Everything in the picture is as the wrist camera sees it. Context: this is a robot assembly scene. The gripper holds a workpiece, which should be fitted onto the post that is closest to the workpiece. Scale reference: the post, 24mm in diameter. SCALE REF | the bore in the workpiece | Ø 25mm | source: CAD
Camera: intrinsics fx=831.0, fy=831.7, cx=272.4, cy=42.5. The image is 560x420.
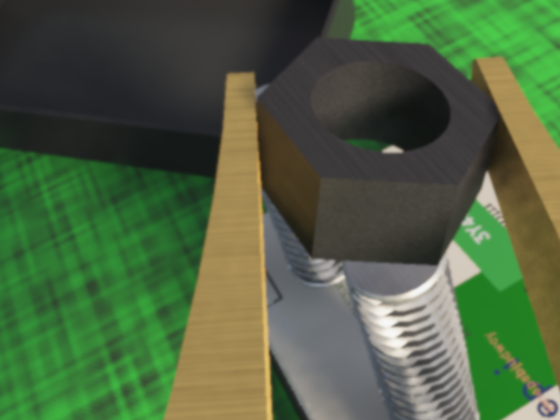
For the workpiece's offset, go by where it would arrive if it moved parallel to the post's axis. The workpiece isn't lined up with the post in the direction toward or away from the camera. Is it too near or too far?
Too near

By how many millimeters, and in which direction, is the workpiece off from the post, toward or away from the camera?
8.2 mm toward the camera

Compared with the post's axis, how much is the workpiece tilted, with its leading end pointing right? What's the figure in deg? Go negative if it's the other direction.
-17

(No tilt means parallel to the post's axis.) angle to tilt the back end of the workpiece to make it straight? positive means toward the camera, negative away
-3°

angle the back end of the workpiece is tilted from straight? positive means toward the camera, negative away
+3°

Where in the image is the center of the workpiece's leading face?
[367, 183]

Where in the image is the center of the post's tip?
[392, 255]

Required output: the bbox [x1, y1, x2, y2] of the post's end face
[345, 217, 441, 296]

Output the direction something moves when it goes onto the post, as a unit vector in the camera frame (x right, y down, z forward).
[0.25, 0.79, 0.56]

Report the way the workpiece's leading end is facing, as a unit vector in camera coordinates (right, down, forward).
[-0.05, 0.80, 0.59]

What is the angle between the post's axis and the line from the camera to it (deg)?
40

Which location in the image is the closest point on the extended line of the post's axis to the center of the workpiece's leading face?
[366, 154]

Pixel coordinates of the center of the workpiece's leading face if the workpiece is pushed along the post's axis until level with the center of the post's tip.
[394, 285]
